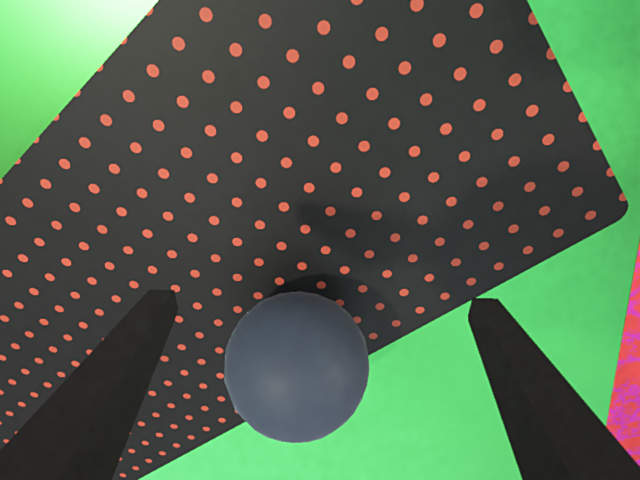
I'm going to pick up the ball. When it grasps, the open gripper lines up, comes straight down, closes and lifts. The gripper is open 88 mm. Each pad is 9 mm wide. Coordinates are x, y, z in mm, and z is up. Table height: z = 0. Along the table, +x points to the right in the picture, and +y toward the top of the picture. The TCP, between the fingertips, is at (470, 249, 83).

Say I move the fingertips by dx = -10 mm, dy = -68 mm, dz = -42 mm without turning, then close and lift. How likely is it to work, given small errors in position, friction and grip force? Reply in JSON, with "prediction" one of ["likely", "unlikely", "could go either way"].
{"prediction": "likely"}

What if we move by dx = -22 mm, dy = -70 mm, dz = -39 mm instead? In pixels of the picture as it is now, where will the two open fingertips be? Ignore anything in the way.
(180, 361) and (369, 366)

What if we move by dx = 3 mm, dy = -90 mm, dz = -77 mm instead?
(251, 334) and (407, 338)

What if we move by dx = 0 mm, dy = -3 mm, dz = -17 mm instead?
(193, 273) and (453, 279)
